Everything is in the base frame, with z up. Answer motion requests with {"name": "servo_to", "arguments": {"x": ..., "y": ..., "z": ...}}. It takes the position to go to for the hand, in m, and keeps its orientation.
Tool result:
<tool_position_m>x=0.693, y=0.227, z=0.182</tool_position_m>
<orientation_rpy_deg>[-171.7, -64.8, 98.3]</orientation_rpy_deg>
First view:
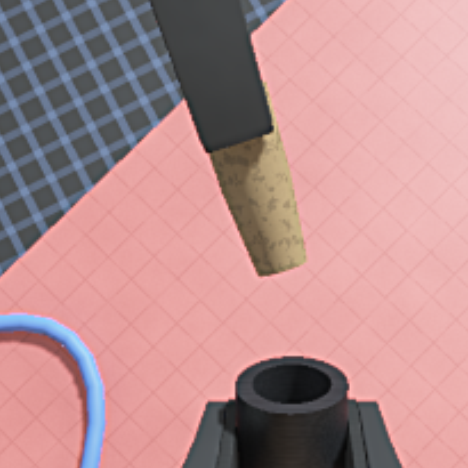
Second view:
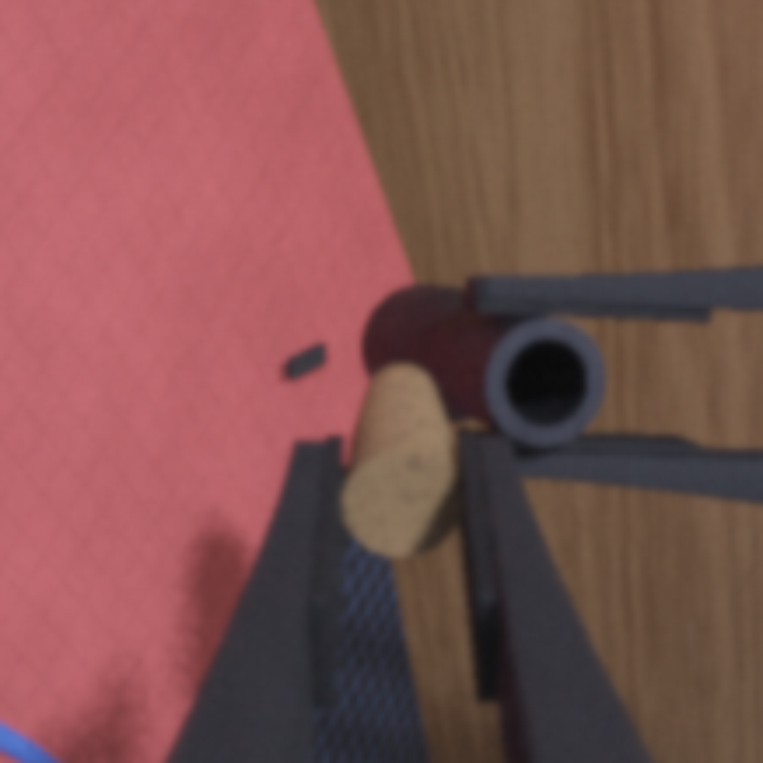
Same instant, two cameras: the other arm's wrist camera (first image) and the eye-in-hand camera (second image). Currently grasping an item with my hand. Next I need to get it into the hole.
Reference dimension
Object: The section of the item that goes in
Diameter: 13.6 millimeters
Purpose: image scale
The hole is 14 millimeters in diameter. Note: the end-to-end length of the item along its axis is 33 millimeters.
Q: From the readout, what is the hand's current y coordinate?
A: 0.227 m
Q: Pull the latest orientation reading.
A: [-171.7, -64.8, 98.3]
